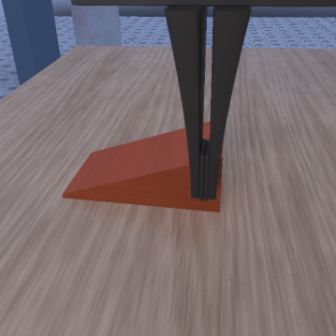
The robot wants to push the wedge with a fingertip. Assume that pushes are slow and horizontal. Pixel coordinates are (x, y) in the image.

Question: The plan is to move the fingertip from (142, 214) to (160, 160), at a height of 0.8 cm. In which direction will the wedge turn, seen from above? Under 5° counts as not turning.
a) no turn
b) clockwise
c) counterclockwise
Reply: b
